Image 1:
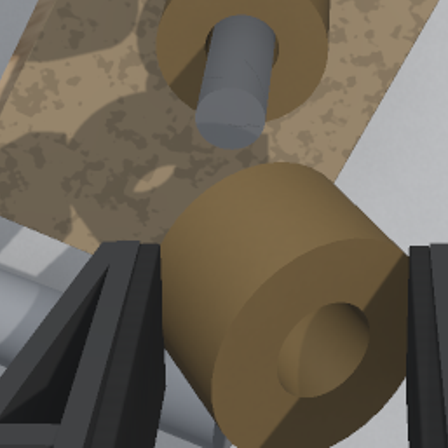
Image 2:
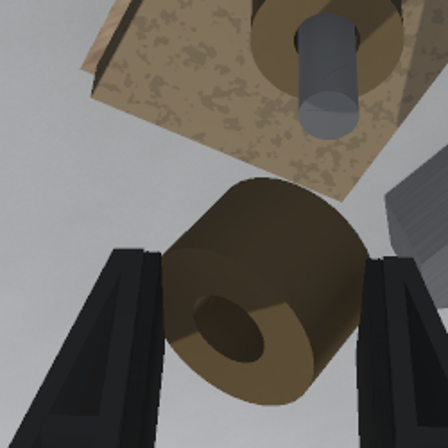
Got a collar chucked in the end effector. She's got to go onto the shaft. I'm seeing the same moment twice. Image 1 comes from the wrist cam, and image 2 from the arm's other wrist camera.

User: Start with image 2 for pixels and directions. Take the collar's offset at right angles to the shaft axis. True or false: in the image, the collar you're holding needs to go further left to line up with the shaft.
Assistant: False
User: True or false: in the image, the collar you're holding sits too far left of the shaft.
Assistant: True
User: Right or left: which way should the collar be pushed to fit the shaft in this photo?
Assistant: It should be pushed to the right.
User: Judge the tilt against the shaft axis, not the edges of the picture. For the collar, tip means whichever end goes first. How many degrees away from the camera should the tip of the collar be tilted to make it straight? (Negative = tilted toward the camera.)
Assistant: -2°
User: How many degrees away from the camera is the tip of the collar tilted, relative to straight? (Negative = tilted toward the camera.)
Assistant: 2°
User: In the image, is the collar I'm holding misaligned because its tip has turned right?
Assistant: Yes
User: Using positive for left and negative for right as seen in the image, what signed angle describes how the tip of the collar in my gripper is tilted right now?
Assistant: -31°
